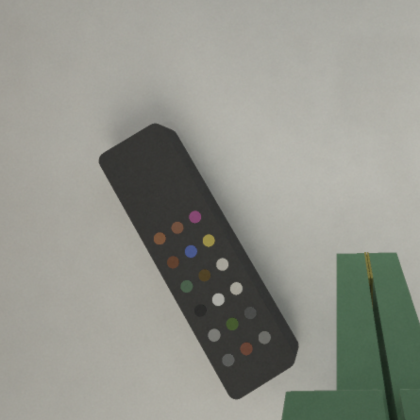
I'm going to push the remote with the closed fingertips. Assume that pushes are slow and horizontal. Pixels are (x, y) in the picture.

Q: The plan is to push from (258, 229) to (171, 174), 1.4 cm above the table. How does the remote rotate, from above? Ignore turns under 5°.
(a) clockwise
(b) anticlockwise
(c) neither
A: b

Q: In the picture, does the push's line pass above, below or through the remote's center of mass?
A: Above it

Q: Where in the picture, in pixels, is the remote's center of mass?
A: (200, 254)

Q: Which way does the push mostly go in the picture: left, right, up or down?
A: left
